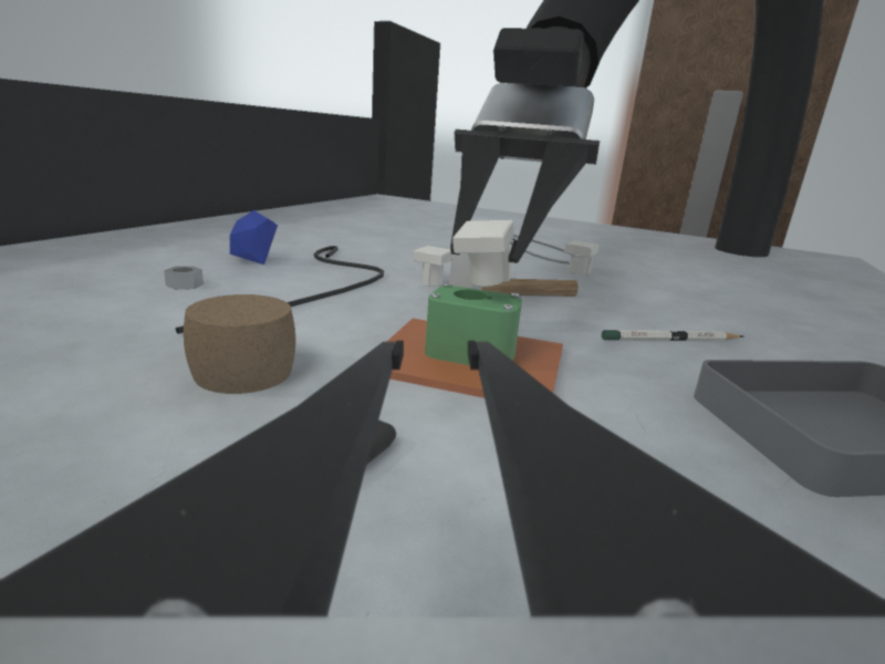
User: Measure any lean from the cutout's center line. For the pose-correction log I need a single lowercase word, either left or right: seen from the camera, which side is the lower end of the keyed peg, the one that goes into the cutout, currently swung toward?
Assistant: right
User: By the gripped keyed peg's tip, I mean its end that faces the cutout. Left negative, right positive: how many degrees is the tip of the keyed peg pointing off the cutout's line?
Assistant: 10°
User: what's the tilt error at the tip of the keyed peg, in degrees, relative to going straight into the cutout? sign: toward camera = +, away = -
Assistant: -8°
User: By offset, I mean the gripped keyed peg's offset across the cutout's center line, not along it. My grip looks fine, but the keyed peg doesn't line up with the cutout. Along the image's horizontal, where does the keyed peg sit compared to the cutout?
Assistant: To the right of it.
